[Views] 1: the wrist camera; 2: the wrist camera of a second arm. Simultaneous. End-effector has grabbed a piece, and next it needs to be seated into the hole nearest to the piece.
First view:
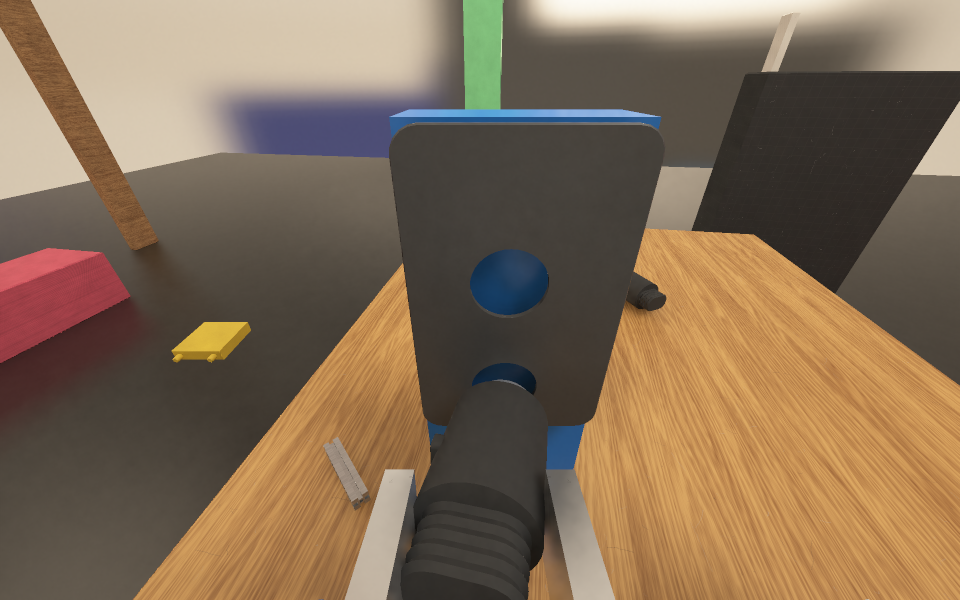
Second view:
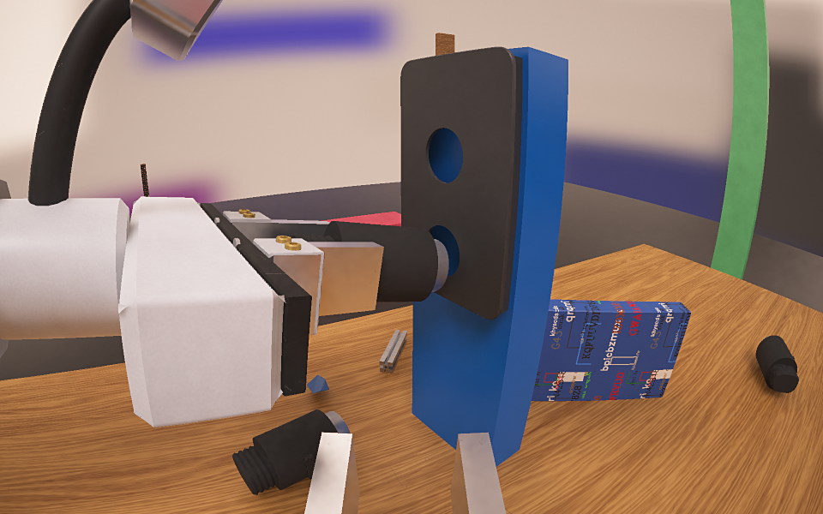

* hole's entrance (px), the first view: (504, 387)
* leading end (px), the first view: (503, 405)
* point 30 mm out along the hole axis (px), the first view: (510, 465)
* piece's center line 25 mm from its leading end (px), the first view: (491, 458)
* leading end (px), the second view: (435, 265)
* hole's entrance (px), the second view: (441, 251)
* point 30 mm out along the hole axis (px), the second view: (385, 265)
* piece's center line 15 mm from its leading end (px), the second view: (405, 264)
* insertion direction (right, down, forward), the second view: [0.80, -0.20, 0.56]
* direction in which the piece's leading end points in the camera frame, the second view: [0.89, 0.05, 0.45]
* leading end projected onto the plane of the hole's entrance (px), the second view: (440, 263)
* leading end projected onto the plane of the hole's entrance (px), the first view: (503, 398)

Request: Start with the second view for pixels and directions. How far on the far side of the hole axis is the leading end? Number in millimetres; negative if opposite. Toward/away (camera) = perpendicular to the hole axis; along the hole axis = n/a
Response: +2.7

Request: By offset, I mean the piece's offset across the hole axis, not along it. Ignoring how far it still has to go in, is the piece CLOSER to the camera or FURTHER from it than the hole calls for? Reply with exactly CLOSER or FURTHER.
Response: FURTHER

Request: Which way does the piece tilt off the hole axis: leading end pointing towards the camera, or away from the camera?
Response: towards

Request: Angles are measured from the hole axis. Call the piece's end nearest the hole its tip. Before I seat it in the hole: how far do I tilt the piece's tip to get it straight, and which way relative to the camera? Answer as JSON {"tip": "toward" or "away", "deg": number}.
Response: {"tip": "away", "deg": 6}
